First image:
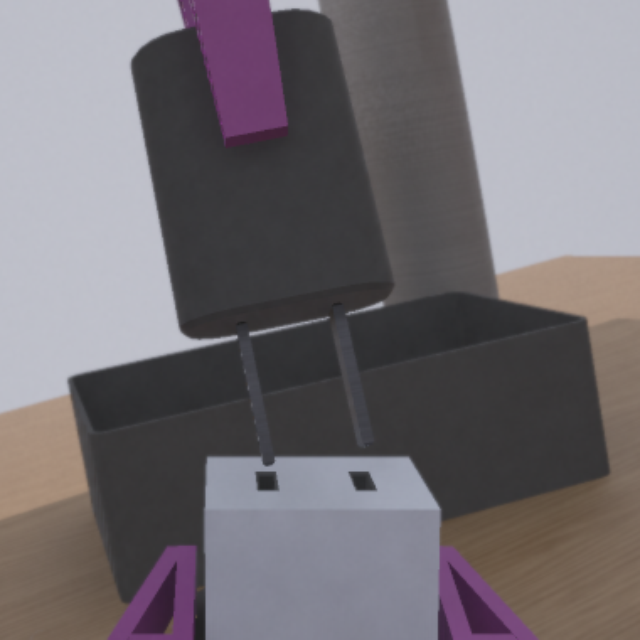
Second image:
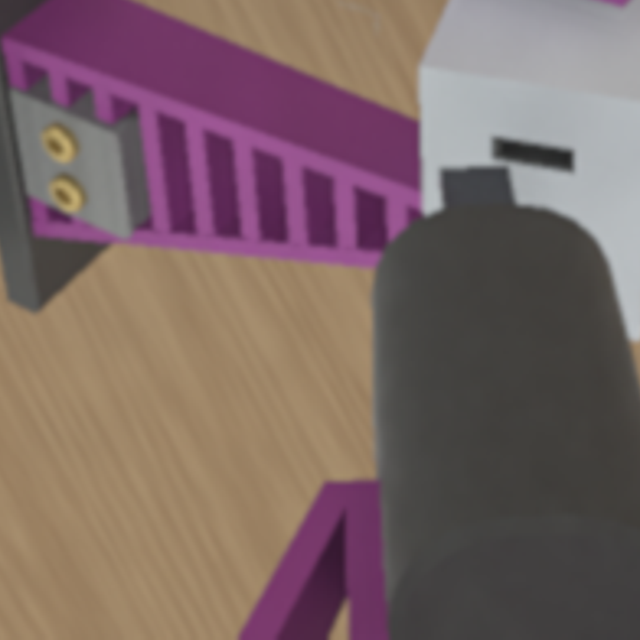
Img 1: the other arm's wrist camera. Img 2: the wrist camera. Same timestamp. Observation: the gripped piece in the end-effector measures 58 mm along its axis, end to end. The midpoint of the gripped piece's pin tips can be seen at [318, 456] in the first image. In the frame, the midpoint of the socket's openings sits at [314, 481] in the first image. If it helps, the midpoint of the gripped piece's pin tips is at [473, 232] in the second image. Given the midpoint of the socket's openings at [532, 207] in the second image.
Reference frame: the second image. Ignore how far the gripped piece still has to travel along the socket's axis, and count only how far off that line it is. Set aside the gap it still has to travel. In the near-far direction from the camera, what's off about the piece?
It's too far from the camera.
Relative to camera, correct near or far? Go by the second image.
Near
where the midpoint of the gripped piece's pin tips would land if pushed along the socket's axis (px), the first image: [317, 492]
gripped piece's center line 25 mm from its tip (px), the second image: [497, 398]
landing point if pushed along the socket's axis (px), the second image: [486, 198]
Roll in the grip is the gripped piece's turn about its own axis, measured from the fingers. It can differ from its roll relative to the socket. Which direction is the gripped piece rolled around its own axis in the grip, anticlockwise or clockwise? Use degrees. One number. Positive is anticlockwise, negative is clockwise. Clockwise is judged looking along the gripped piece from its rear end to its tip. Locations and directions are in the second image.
0.0
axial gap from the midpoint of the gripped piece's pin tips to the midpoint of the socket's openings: 4.8 mm
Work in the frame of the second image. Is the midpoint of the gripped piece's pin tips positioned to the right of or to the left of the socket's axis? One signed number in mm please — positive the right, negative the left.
-4.3
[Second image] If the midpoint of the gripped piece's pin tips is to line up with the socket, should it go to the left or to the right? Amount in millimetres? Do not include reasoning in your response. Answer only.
4.3 mm right
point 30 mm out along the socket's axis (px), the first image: [316, 256]
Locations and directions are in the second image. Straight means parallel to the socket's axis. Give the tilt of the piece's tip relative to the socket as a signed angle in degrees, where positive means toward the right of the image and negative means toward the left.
-15.1°
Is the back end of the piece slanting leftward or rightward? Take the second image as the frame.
It slants rightward.
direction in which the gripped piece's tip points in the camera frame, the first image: [0.19, 0.95, -0.24]
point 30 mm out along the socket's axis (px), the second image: [447, 449]
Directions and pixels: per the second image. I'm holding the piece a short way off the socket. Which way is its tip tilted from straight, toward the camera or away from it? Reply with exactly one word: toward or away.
away
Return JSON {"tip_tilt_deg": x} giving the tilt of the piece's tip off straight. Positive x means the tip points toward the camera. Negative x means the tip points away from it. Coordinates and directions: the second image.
{"tip_tilt_deg": -16.0}
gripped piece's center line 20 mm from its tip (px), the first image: [285, 305]
